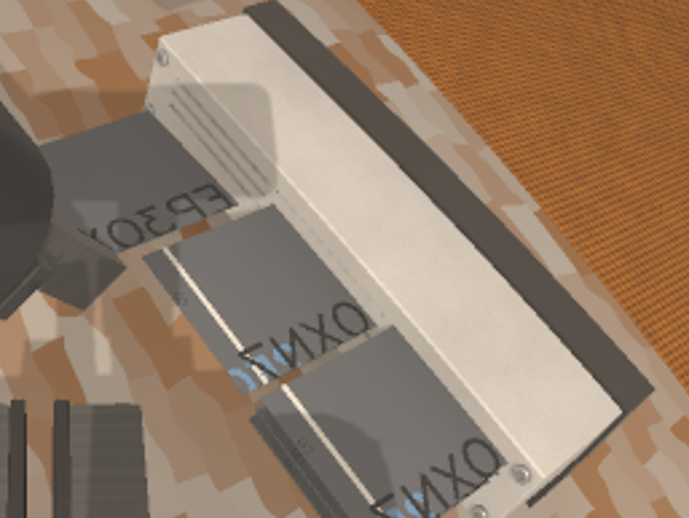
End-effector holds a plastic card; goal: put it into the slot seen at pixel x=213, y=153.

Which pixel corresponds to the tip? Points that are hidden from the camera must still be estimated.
(191, 155)
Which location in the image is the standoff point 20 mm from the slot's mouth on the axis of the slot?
(166, 170)
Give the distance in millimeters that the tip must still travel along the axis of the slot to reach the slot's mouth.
10 mm
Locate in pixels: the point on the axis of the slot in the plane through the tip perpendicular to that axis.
(191, 161)
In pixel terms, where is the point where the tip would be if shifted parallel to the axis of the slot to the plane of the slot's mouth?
(213, 147)
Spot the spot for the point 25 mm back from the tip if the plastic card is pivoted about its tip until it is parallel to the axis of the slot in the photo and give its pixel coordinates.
(130, 176)
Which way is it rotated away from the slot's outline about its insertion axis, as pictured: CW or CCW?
CCW
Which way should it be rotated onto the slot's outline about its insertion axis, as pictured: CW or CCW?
CW
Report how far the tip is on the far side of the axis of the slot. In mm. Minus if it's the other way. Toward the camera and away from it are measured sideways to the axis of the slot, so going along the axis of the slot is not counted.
-2
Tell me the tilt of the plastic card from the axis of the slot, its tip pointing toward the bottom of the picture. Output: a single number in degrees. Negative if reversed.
-1
